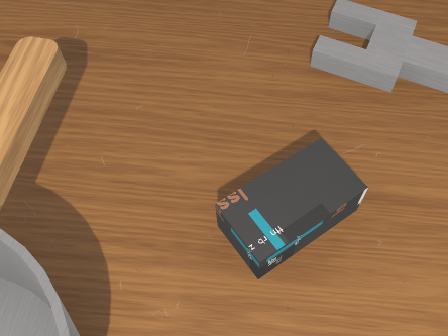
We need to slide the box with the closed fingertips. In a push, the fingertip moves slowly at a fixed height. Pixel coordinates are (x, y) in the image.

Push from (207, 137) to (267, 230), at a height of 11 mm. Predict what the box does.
It slides, and turns counterclockwise by about 35° (seen from above).
